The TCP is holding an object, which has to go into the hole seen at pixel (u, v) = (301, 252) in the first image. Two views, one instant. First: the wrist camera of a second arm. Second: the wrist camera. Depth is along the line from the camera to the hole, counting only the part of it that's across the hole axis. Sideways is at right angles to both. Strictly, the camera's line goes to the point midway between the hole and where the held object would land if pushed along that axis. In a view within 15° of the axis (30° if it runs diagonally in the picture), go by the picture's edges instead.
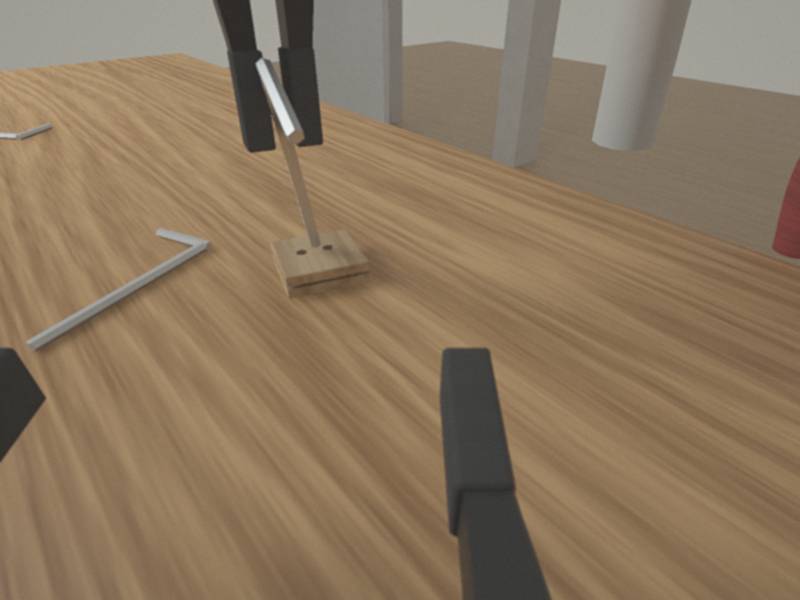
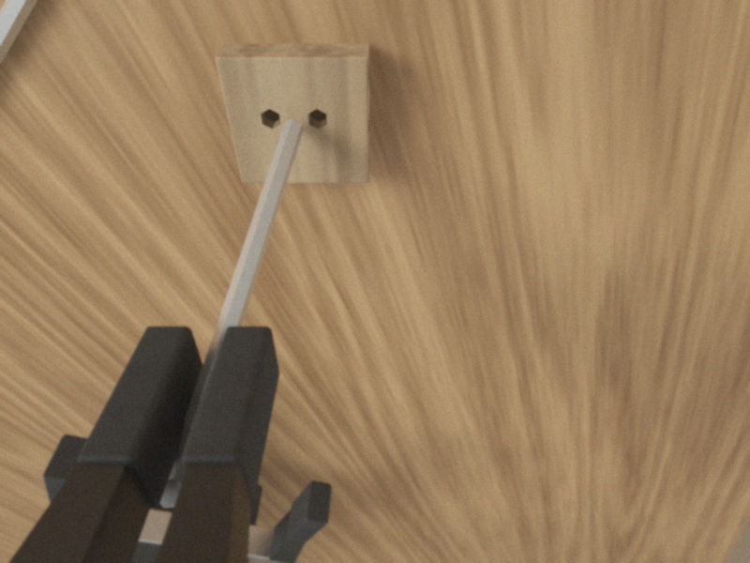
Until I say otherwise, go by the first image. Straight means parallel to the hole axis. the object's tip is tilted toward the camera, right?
no
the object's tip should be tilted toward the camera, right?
yes
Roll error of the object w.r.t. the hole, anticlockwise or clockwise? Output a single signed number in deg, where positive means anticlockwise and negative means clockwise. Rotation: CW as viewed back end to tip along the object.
0.0
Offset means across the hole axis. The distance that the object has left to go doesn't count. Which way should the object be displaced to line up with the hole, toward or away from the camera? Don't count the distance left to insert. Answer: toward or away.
toward
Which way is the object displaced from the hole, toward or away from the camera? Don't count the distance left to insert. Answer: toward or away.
away
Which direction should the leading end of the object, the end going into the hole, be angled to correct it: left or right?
left
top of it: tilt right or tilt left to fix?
right
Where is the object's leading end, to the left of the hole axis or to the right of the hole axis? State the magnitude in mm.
6.1 mm right
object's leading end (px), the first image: [315, 244]
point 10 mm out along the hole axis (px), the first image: [299, 230]
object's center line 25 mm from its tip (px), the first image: [304, 205]
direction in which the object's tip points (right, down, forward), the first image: [0.02, 0.49, 0.87]
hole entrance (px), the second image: [270, 119]
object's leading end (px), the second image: [294, 124]
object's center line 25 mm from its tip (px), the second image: [265, 213]
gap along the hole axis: 2.8 mm
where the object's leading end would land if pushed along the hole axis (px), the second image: [296, 119]
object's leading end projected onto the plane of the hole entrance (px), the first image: [316, 249]
